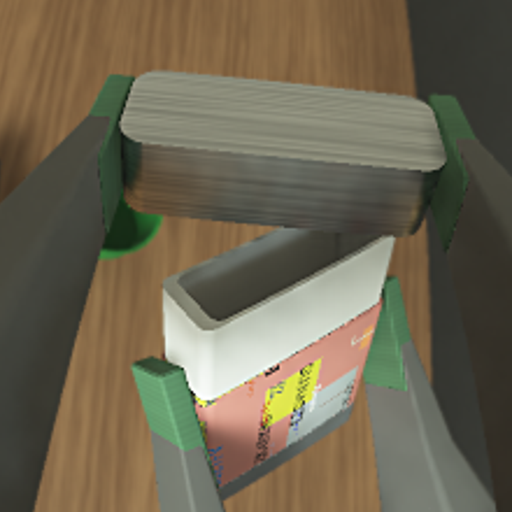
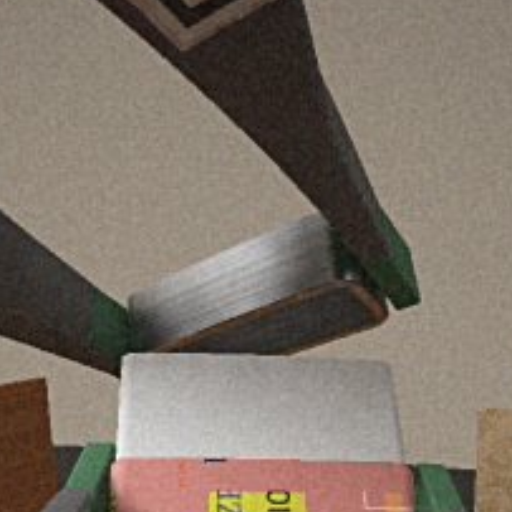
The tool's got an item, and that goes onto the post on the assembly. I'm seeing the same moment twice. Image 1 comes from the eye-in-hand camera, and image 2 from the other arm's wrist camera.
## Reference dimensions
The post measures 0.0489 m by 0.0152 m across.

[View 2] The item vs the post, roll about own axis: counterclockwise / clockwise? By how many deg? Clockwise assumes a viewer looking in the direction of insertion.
Clockwise, 39.4°

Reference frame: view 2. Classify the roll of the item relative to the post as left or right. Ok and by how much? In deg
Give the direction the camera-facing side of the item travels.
Left, 39.4°

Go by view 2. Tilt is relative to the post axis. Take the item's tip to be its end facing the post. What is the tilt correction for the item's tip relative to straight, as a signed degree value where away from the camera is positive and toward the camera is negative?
-7.9°

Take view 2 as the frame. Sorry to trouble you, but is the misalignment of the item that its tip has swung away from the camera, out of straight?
Yes

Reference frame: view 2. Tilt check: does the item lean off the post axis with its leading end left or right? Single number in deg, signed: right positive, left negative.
1.8

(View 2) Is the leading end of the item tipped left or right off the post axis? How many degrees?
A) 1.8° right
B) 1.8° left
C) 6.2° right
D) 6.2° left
A

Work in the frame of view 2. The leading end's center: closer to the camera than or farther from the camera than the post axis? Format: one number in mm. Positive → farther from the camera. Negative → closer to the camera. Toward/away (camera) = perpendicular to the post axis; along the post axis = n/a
5.9

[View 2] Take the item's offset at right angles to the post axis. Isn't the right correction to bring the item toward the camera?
Yes
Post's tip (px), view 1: [288, 255]
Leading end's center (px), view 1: [275, 186]
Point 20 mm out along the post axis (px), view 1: [298, 169]
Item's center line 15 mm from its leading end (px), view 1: [285, 122]
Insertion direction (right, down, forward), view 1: [-0.04, 0.85, 0.52]
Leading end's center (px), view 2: [252, 342]
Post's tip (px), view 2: [256, 378]
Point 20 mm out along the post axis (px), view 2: [252, 295]
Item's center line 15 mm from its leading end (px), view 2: [247, 280]
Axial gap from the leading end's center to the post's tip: 12.6 mm
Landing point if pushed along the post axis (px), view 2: [254, 394]
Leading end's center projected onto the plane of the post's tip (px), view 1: [270, 238]
